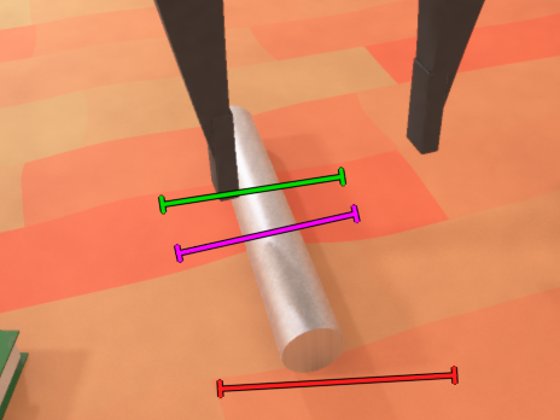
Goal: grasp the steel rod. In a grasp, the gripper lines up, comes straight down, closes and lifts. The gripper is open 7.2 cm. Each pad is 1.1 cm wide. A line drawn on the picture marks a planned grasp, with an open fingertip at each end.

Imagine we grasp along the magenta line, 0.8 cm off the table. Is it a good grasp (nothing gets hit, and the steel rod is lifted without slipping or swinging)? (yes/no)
yes
